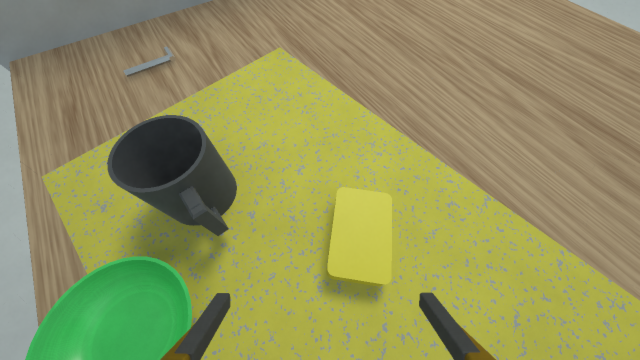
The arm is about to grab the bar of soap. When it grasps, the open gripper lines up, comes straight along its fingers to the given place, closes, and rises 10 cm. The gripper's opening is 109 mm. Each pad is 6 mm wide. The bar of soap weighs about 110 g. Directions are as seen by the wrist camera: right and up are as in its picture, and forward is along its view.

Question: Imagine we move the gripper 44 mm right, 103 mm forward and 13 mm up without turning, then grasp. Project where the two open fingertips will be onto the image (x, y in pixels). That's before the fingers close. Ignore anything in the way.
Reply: (312, 234) and (418, 234)

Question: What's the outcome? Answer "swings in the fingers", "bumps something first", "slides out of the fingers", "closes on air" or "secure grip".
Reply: secure grip

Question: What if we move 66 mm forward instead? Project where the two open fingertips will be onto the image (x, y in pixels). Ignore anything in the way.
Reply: (260, 260) and (386, 260)

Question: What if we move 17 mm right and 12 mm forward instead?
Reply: (265, 289) and (437, 289)

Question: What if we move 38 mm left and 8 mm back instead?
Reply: (154, 307) and (354, 306)

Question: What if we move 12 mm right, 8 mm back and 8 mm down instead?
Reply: (246, 322) and (447, 322)

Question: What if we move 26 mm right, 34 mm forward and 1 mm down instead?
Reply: (285, 277) and (435, 277)

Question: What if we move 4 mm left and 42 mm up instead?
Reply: (224, 227) and (412, 227)

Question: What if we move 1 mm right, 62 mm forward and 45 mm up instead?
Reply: (259, 209) and (388, 209)

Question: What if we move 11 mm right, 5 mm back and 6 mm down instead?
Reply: (247, 316) and (443, 315)
